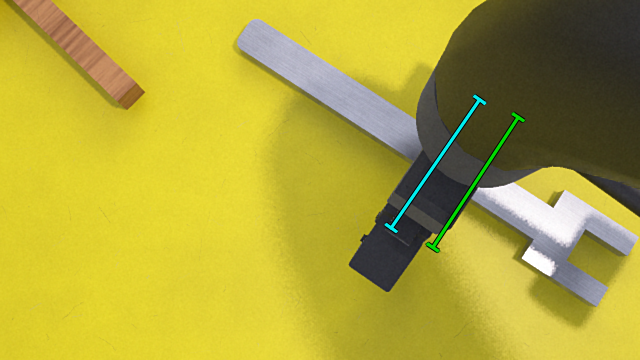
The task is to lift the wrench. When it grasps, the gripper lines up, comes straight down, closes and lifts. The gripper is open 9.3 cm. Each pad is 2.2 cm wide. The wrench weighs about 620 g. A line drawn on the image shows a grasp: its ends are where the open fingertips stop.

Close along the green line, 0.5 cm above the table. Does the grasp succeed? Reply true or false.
true

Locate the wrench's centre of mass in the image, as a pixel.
[442, 161]
